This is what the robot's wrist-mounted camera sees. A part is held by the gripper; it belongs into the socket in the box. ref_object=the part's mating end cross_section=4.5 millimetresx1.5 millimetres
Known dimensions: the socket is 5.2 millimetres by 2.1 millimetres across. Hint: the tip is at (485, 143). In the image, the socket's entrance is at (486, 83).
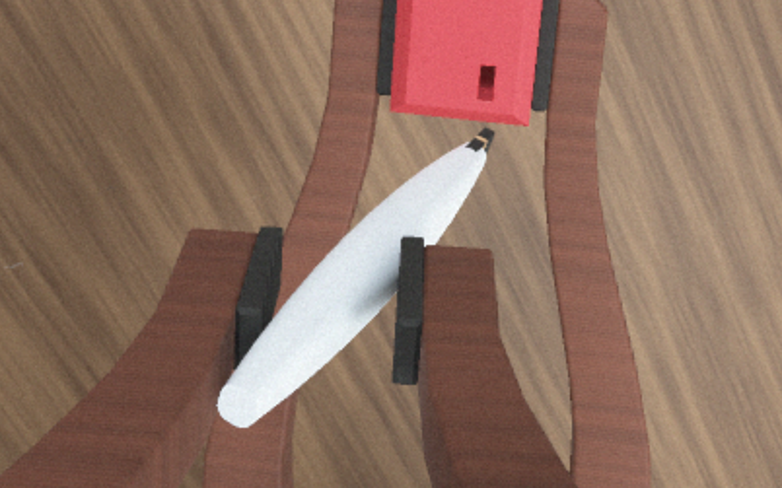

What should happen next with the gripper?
Tilt the part's rear end 15° right, pivoting on its tip. Twist it 15° counterclockwise, as seen from its rear end. Move the part 1.2 mm left and 4.1 mm to the near side. Then push it straight in.
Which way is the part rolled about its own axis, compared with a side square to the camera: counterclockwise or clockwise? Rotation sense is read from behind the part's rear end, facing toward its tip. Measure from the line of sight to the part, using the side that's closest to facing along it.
Counterclockwise
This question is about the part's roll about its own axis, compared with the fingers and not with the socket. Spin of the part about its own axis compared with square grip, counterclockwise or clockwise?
Clockwise
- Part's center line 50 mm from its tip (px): (316, 322)
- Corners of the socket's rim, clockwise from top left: (479, 65), (495, 66), (492, 102), (476, 100)
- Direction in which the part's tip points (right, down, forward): [0.36, -0.28, 0.89]
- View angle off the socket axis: 20°
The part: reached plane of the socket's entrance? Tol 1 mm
No
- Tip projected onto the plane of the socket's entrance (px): (490, 112)
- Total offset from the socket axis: 4.3 mm
